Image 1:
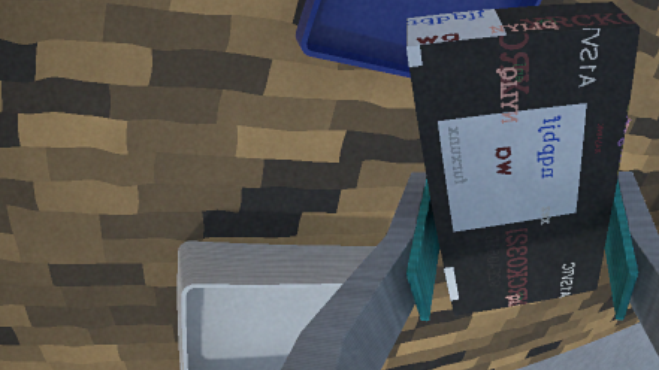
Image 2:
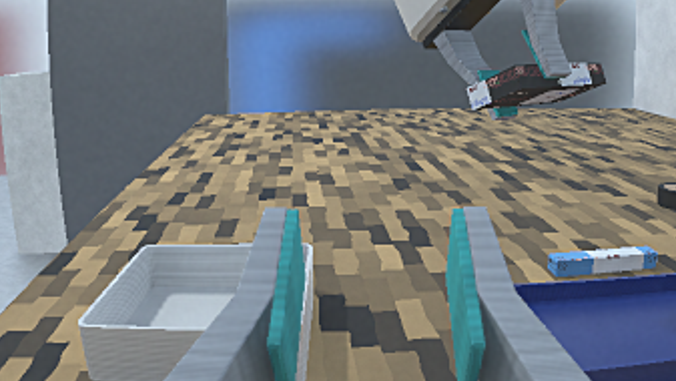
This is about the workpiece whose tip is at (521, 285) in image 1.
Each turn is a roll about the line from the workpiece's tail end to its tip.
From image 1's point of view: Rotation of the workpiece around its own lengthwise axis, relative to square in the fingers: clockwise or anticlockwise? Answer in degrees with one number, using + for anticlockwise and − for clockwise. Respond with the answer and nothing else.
12
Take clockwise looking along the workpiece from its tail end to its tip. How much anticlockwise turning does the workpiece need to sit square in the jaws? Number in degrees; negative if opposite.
-12
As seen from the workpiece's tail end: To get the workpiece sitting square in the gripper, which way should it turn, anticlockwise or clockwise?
Clockwise
